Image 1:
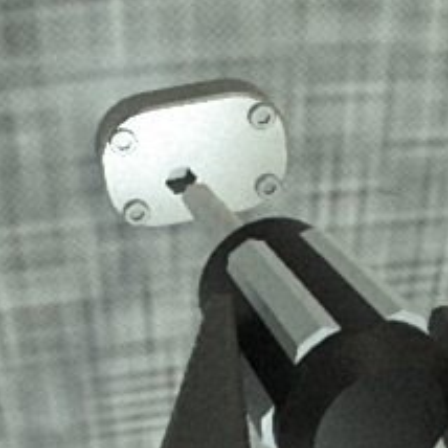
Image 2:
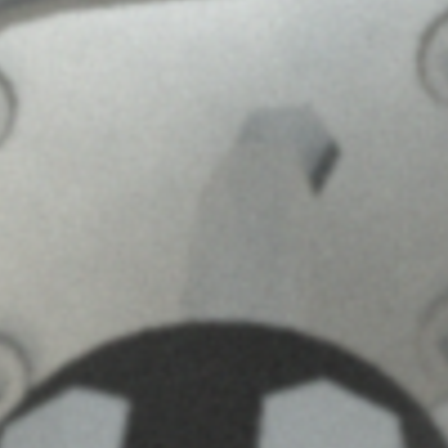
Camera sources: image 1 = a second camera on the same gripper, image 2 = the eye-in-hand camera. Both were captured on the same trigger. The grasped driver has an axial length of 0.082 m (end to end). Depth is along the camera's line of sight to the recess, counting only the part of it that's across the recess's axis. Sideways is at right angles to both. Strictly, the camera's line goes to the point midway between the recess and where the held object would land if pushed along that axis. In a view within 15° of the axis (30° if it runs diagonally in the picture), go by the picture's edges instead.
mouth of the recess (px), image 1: (181, 180)
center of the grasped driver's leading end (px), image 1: (196, 196)
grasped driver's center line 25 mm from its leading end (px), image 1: (232, 240)
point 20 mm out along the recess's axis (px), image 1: (201, 226)
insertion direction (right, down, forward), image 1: [-0.16, -0.62, 0.77]
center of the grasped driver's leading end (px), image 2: (257, 191)
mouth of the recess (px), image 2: (281, 159)
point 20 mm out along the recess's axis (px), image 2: (289, 237)
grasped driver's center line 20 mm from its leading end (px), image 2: (238, 333)
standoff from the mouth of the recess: 8.1 mm
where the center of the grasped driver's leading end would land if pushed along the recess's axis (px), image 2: (255, 161)
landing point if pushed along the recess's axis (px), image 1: (188, 179)
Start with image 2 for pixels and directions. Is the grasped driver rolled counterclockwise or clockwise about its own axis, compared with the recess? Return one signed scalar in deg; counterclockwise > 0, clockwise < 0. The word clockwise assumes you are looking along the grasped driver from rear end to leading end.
-9.4
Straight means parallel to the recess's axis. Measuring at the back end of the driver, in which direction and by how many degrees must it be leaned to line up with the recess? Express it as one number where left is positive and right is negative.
-2.4°
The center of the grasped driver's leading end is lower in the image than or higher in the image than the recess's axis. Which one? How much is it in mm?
0.2 mm lower
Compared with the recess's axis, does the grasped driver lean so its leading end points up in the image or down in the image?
up
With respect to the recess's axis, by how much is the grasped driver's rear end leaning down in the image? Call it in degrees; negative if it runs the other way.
8.2
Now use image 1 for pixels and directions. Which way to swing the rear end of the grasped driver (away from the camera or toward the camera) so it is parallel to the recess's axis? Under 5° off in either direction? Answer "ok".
away
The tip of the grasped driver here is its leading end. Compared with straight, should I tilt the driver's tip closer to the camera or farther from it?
Closer to the camera.
